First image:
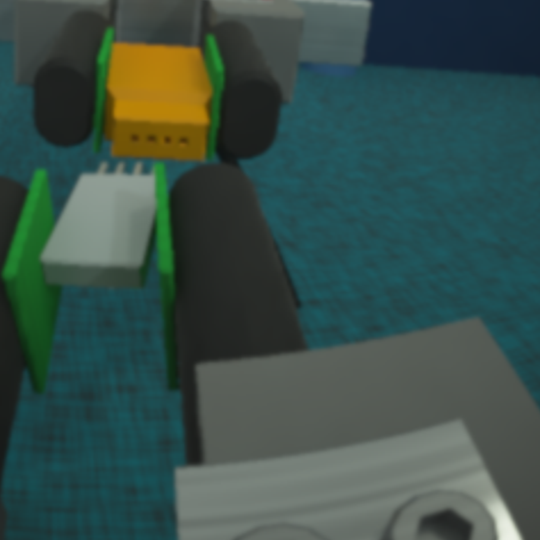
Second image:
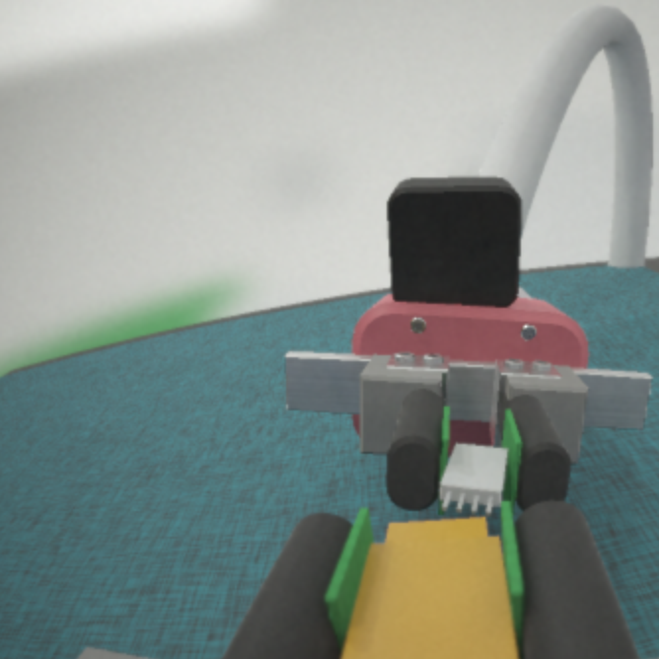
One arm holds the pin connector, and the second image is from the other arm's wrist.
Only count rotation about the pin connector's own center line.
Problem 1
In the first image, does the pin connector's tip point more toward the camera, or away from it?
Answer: Away
